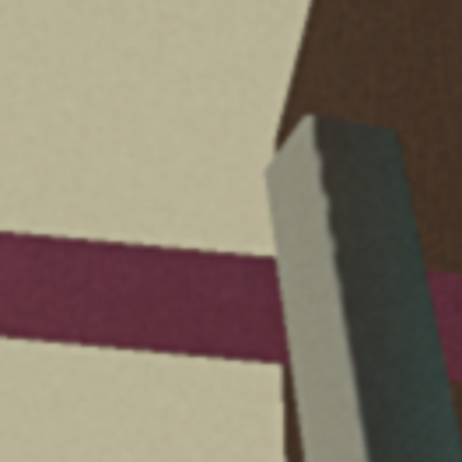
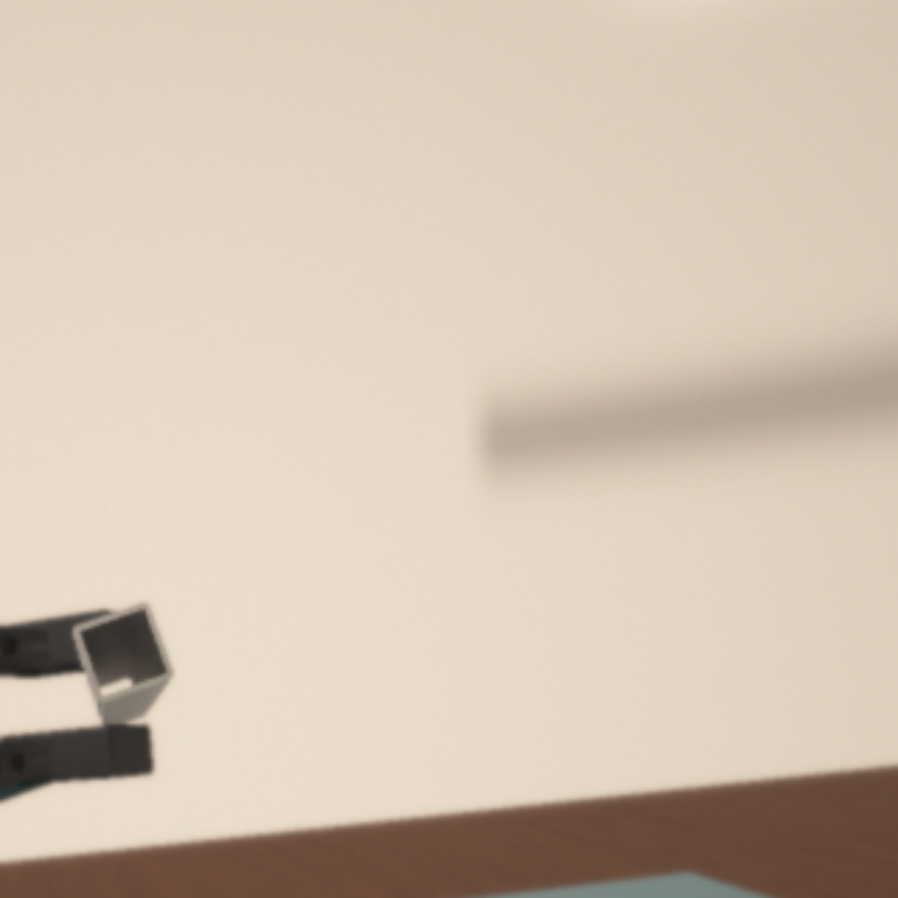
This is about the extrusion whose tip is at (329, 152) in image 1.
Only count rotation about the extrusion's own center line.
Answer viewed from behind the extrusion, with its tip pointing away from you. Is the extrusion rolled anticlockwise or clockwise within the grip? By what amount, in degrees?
Clockwise, 15°
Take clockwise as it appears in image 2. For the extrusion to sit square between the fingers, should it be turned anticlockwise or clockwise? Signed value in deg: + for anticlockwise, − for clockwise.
-15
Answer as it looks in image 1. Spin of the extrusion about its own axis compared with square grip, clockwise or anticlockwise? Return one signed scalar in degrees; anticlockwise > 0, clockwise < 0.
-15
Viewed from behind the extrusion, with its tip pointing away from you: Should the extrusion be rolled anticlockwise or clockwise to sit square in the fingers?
Anticlockwise
